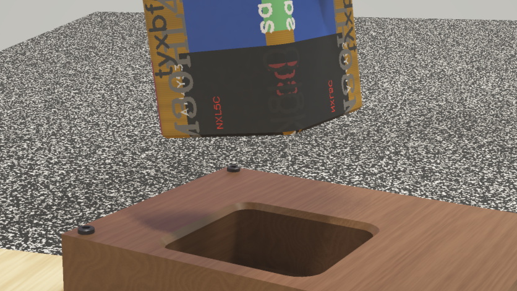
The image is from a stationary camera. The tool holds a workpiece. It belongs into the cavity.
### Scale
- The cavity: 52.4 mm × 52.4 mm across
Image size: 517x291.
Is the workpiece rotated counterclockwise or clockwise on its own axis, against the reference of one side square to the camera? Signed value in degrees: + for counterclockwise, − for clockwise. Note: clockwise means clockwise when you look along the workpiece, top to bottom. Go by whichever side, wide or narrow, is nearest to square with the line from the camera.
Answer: -32
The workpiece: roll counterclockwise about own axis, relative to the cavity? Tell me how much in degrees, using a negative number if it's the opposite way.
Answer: -1
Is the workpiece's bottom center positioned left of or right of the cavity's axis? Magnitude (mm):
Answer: Left, 3 mm
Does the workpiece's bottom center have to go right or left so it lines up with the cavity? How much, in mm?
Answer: Right, 3 mm
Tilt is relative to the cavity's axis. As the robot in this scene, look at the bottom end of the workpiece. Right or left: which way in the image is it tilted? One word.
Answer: right
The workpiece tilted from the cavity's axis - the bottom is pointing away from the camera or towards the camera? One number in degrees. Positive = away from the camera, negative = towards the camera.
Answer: -4
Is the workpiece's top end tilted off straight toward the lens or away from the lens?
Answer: Away from the lens, 4 degrees.
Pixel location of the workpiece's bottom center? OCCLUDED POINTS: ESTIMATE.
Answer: (264, 122)
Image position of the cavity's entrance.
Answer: (271, 235)
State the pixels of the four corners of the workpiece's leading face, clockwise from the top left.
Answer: (160, 138), (241, 113), (363, 108), (293, 134)
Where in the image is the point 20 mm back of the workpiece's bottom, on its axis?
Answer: (256, 58)
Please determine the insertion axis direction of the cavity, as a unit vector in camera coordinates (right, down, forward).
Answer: [-0.02, 0.97, 0.26]
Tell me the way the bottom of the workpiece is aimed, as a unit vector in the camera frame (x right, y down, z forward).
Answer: [0.12, 0.98, 0.18]
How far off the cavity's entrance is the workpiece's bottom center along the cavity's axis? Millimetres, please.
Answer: 36 mm
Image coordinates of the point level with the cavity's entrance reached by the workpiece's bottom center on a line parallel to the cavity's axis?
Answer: (262, 233)
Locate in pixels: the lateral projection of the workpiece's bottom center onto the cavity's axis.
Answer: (274, 124)
